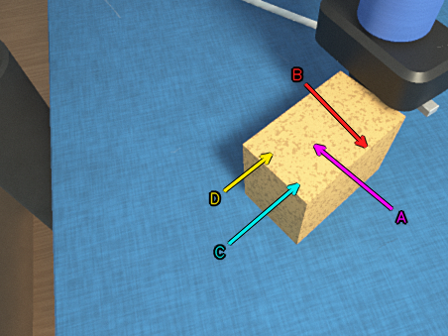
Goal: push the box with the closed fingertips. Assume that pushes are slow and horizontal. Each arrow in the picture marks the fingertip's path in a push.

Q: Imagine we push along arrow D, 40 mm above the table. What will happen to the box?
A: It slides, and turns clockwise by about 10° (seen from above).

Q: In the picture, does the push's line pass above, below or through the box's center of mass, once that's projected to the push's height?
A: Above it

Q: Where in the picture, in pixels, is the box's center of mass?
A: (318, 158)
